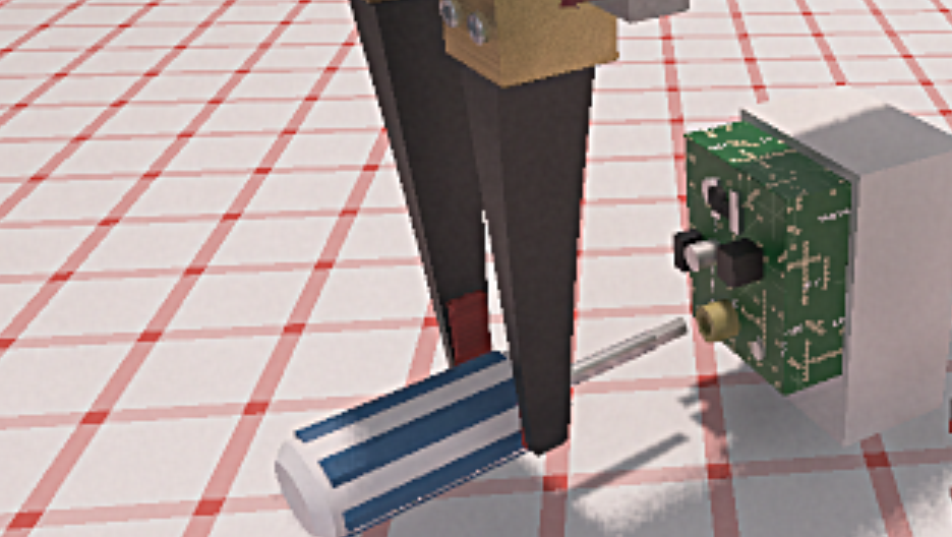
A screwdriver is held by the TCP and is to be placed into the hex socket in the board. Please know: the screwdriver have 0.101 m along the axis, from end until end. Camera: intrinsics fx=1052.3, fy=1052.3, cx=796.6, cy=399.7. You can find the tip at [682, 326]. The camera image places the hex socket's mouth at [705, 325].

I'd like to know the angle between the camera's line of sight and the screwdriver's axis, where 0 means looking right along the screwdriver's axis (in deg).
59

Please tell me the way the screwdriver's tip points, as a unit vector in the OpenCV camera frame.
[0.72, -0.39, 0.58]

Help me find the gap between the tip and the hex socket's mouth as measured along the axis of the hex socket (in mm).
6.3

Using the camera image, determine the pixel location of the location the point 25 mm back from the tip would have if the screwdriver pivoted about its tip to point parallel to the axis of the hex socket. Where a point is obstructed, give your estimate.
[594, 354]

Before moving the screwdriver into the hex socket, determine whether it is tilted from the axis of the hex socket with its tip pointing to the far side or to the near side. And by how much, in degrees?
8 deg to the far side

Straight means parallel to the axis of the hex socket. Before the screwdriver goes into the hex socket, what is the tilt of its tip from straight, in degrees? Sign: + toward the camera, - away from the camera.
-8°

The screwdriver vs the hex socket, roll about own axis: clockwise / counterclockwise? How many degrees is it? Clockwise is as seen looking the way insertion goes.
Unclear from this view: somewhere between 0 deg and 69 deg counterclockwise. I'd look again from closer, or from another side.

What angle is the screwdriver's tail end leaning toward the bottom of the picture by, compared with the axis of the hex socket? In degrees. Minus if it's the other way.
5

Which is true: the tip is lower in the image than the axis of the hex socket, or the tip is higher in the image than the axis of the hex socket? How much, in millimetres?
1.7 mm higher

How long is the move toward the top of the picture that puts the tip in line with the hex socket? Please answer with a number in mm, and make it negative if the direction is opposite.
-1.7
